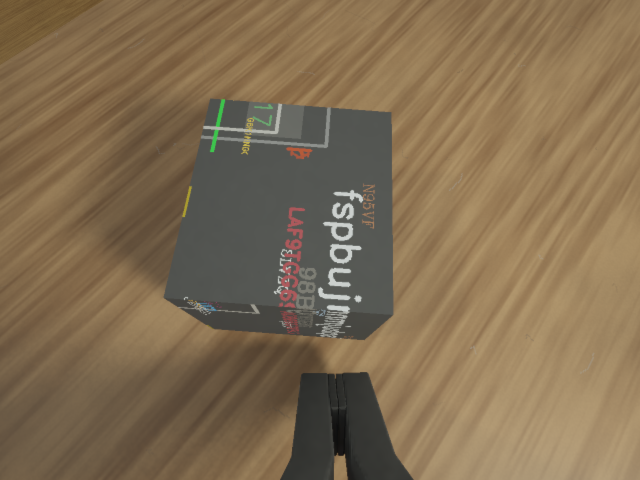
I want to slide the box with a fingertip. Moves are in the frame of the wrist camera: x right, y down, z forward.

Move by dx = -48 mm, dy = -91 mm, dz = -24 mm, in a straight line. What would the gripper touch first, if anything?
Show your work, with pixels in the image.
Path of the gripper's tip: [334, 395] to [157, 93]
Height above the table: 12 mm to 67 mm
After 19 mm, a finger hits the box at [339, 325].
Answer: The box
